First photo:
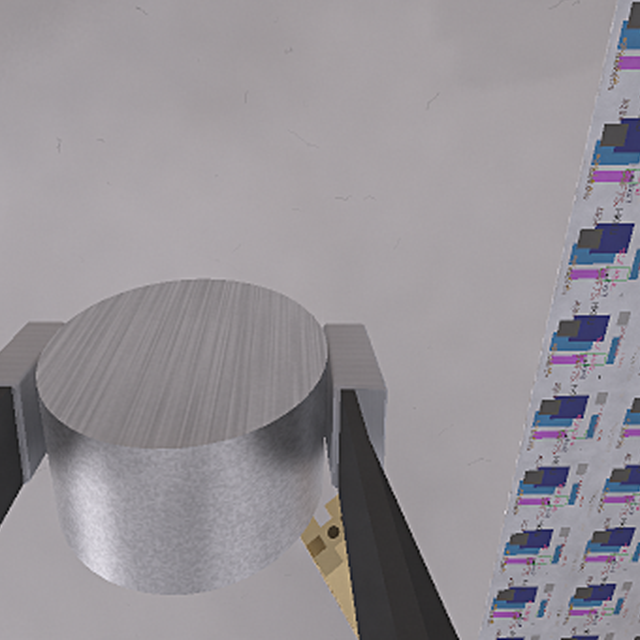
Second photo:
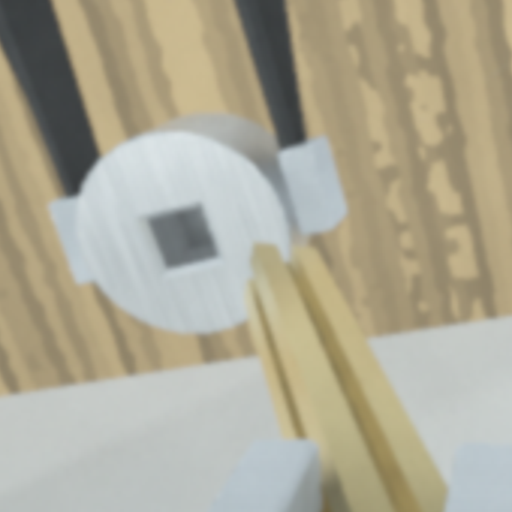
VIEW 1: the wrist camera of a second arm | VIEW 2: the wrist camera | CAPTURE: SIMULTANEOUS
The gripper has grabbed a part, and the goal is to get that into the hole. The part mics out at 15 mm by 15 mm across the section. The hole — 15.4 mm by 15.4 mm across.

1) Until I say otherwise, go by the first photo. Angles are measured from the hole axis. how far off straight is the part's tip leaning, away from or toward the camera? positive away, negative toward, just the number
-6°

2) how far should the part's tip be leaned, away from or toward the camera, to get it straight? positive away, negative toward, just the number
+6°

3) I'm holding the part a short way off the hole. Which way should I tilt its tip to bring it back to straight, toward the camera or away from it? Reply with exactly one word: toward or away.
away

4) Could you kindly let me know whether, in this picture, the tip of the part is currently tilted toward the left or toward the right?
The tip is tilted toward the left.

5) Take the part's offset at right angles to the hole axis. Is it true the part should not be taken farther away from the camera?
Yes

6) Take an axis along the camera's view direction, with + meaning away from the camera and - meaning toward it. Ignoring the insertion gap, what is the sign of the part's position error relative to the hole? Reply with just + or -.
+

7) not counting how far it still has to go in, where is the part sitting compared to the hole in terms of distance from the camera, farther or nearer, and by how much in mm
farther, 6 mm

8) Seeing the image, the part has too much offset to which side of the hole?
The right

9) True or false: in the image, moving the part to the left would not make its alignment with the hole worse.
True

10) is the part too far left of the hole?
no
